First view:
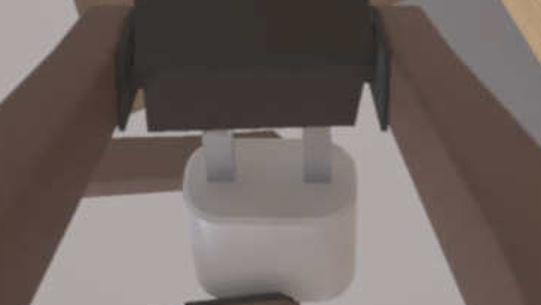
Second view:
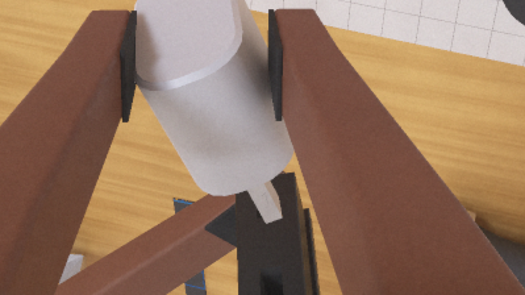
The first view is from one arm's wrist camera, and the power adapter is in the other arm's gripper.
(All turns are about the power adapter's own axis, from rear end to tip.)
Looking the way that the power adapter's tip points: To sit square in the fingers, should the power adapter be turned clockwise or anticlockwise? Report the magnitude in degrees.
4° clockwise

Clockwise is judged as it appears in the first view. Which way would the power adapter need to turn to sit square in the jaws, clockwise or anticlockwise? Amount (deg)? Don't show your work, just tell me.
4° anticlockwise

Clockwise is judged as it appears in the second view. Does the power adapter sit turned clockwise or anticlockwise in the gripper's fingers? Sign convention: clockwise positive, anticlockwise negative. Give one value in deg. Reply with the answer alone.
-4
